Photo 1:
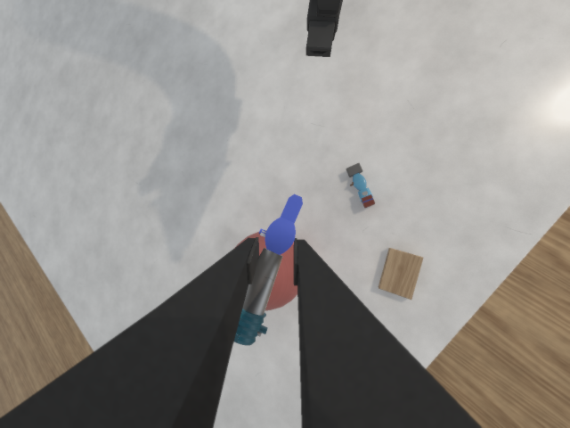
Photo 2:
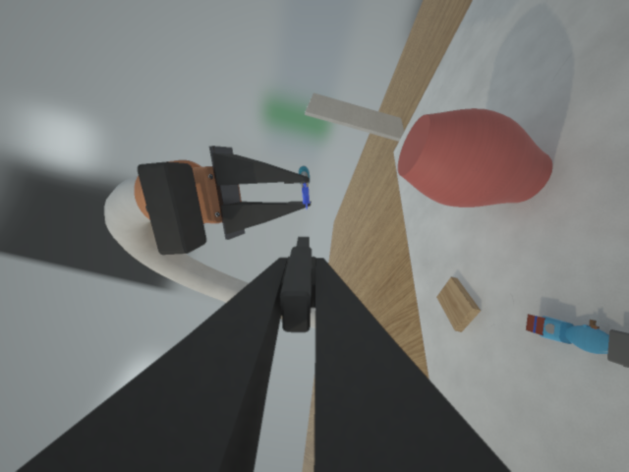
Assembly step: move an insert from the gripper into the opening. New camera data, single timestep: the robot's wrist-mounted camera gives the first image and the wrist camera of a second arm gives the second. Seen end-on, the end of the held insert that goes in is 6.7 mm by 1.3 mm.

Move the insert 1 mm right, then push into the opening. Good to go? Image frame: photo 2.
Not yet. Swing the insert's rear end 7 deg right and 14 deg away from the camera, pivoting on its tip. Twist it 4 deg counterclockwise, as seen from its rear end. Then make that move, and push it straight in.
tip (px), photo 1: (298, 195)
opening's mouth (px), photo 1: (318, 52)
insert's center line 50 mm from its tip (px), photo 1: (250, 305)
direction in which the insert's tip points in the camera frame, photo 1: [0.40, -0.91, 0.11]
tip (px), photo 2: (306, 207)
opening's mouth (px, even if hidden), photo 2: (303, 248)
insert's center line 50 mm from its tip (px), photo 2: (304, 179)
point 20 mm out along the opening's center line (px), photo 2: (305, 231)
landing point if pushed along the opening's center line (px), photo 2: (300, 248)
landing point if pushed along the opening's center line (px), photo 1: (318, 50)
